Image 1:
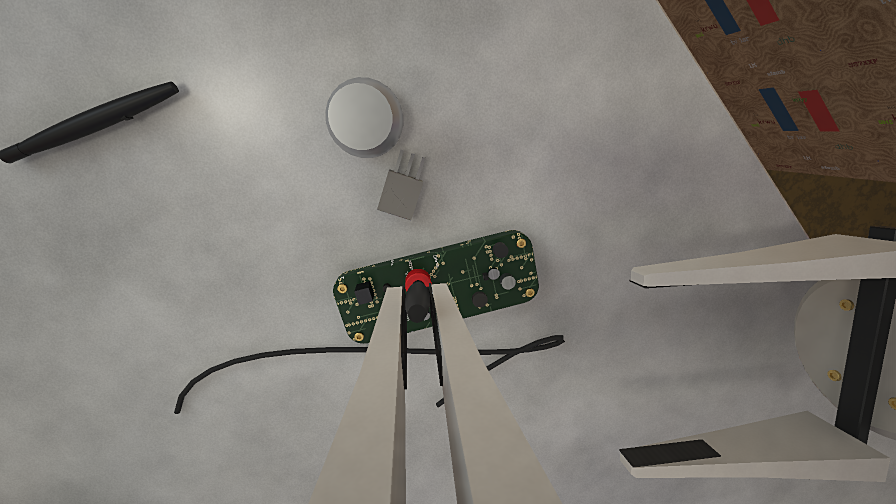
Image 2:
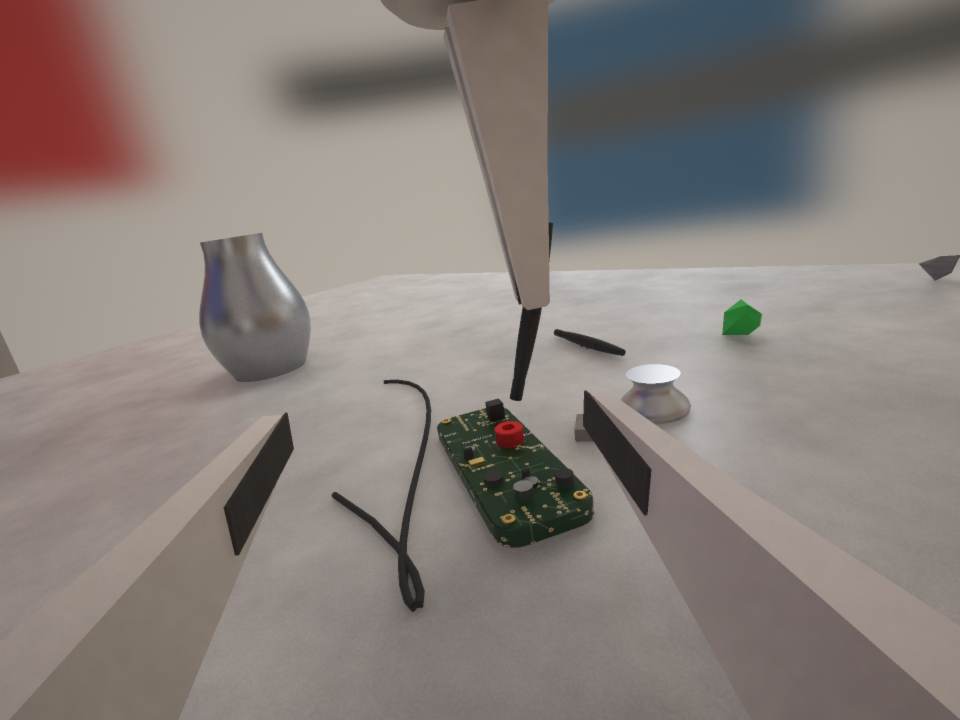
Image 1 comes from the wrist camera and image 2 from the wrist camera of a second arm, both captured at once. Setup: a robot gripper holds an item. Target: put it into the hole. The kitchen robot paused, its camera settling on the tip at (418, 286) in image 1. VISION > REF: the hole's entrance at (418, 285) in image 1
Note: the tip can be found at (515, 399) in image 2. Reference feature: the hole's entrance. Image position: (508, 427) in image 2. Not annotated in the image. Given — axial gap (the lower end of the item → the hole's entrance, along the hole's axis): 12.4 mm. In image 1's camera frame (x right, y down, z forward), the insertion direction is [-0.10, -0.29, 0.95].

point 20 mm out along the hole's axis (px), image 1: (419, 304)
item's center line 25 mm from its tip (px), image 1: (418, 292)
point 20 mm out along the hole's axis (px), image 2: (502, 385)
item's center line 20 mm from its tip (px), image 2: (523, 354)
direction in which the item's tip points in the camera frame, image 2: [-0.15, 0.95, 0.26]
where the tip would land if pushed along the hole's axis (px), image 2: (519, 424)
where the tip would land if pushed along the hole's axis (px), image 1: (417, 276)
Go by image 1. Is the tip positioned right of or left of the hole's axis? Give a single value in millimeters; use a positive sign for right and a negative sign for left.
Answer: 0
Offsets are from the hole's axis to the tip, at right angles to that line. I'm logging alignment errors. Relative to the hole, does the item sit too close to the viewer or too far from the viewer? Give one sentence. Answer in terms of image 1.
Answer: It sits too close to the viewer.
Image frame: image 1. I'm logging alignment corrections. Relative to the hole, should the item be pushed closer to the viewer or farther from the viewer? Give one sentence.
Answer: It should be pushed farther from the viewer.
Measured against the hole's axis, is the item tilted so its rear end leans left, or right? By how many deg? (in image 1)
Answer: 1 degree left
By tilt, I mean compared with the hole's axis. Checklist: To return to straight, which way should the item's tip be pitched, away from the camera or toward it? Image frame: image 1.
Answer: The tip should be pitched 17° toward the camera.
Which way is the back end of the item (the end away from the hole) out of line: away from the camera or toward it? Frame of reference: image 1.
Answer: Toward it
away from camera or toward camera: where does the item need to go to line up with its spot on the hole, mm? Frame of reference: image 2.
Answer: toward camera, 1 mm
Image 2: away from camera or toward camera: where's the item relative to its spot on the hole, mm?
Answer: away from camera, 1 mm
